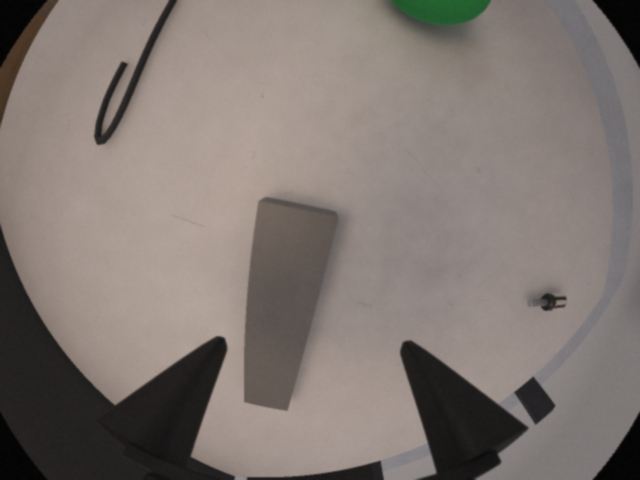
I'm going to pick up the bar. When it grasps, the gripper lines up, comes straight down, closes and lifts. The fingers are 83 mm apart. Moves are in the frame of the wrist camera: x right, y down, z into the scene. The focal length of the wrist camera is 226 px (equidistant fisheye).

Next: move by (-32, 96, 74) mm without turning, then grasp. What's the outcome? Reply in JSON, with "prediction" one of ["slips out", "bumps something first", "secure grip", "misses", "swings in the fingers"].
{"prediction": "secure grip"}

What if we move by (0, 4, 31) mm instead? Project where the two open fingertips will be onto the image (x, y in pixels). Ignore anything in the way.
(246, 328) and (383, 331)

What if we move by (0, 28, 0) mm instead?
(234, 389) and (394, 392)

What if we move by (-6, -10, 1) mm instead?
(214, 322) and (391, 329)

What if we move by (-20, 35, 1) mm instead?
(203, 390) and (354, 403)

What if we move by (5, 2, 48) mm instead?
(260, 316) and (384, 318)

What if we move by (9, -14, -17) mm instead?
(227, 331) and (437, 331)

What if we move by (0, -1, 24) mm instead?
(242, 323) and (387, 326)
